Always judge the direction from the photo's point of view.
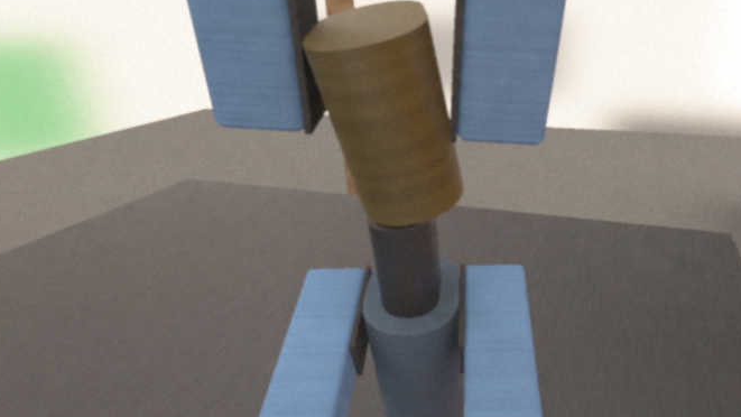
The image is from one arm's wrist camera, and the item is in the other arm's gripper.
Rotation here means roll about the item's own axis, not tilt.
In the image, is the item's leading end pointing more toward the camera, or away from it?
away
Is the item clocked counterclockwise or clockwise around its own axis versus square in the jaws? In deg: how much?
10 degrees counterclockwise
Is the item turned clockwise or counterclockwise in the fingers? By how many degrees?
10 degrees counterclockwise
